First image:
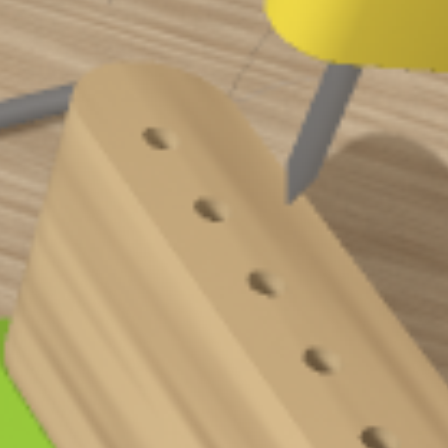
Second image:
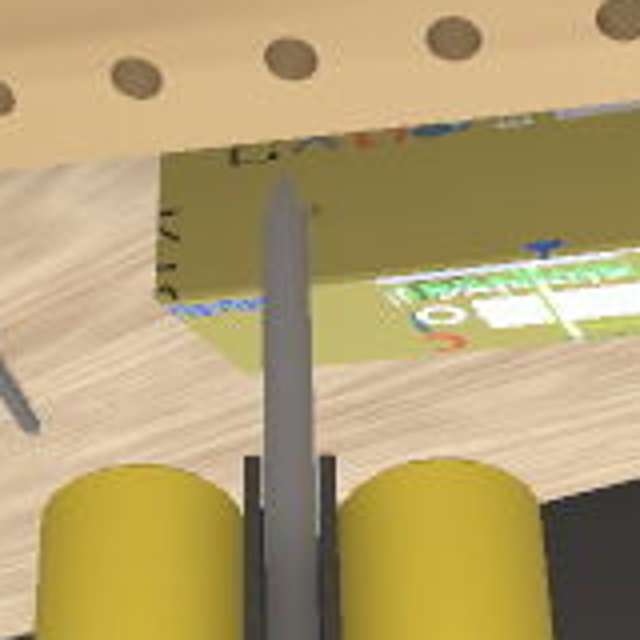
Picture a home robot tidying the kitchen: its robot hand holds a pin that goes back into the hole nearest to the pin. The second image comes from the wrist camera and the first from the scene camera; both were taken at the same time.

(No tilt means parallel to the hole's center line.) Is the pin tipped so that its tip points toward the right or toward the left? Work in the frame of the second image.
Its tip points toward the left.

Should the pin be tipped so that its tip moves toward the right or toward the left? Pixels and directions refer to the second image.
Its tip should move toward the right.

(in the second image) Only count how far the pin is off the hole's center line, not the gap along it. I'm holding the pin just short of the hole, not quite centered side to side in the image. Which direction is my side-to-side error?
Rightward.

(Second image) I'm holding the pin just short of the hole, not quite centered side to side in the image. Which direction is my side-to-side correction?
Leftward.

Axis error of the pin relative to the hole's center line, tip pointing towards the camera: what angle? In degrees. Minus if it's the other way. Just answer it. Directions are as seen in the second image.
-1
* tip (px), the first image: [287, 204]
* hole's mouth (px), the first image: [266, 283]
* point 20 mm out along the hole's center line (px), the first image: [319, 119]
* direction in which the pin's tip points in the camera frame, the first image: [-0.28, 0.67, 0.69]
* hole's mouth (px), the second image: [291, 59]
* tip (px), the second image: [284, 175]
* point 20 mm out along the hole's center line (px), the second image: [249, 266]
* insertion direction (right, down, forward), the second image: [0.14, -0.84, 0.52]
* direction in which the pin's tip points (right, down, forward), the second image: [-0.01, -0.85, 0.53]
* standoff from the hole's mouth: 11 mm
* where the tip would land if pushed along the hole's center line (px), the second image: [304, 70]
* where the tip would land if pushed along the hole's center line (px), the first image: [260, 289]
